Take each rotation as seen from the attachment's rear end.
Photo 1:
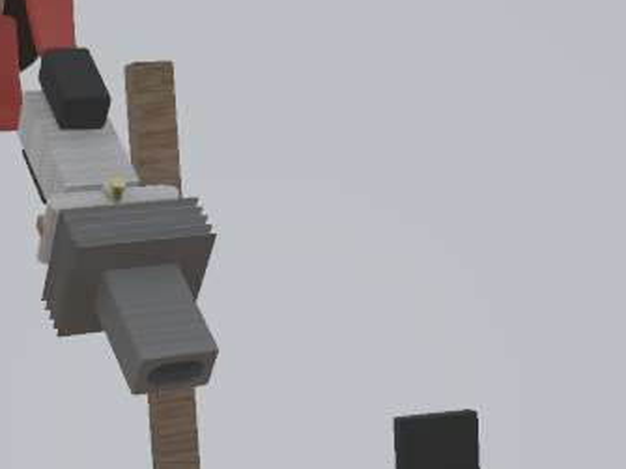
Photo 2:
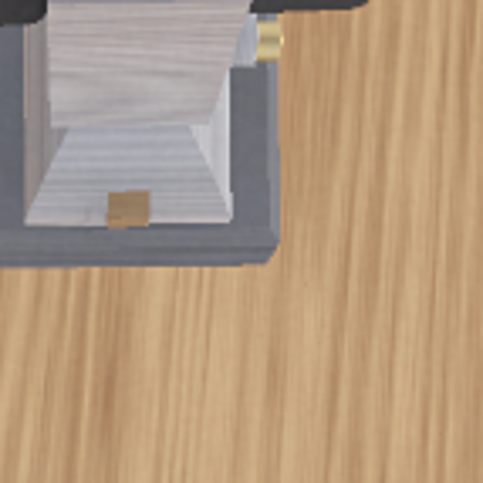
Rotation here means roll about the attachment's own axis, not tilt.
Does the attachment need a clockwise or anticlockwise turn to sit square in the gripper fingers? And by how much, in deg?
2° anticlockwise
